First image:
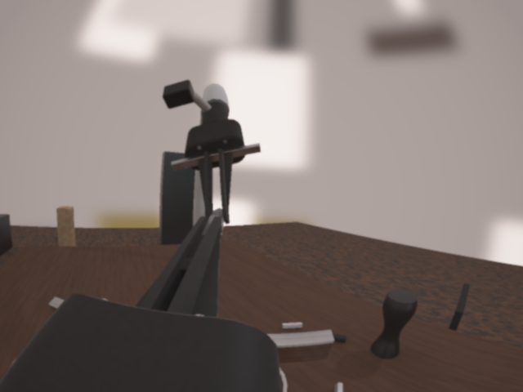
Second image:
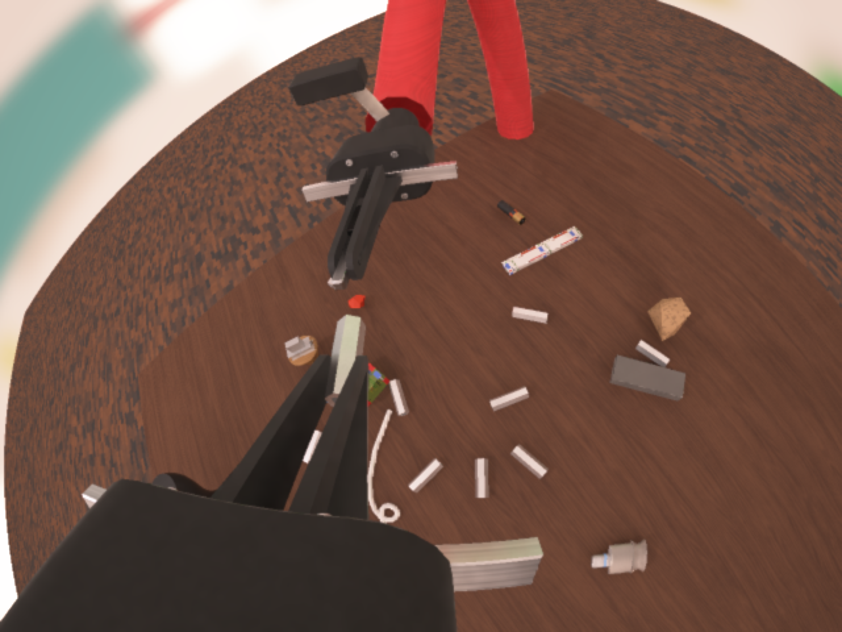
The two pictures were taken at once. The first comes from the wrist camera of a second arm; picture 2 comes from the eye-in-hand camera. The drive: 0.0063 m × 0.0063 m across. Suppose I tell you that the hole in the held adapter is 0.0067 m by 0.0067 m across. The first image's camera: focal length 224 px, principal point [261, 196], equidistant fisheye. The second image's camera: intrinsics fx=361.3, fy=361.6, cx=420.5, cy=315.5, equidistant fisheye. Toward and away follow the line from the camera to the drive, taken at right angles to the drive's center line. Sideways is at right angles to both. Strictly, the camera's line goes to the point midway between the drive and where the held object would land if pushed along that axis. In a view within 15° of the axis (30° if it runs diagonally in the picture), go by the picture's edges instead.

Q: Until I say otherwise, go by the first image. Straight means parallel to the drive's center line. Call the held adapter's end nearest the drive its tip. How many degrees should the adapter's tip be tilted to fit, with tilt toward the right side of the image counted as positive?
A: -3°
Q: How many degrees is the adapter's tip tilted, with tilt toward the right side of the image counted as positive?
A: 3°
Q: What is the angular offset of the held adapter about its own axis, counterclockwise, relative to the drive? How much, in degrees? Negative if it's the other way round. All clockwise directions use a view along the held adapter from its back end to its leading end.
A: 3
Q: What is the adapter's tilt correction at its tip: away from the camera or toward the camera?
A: The tip needs 3° away from the camera.
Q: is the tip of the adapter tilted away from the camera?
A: no
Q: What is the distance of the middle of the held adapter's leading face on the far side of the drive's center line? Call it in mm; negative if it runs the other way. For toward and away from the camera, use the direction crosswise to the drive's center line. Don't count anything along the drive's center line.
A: 17
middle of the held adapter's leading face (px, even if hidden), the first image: [214, 232]
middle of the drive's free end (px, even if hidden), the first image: [215, 218]
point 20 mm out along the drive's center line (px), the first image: [219, 209]
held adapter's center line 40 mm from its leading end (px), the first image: [218, 215]
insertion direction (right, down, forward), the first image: [0.01, 0.30, -0.95]
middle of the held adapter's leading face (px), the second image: [351, 323]
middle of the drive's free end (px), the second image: [338, 286]
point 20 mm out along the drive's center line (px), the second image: [328, 317]
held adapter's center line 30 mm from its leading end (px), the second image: [344, 374]
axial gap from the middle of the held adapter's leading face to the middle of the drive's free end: 9 mm
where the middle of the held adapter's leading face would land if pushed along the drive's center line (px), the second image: [355, 309]
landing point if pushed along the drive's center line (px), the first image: [212, 237]
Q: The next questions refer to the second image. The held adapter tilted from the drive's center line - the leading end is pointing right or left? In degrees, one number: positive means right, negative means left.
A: -4
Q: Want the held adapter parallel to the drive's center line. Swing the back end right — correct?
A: no
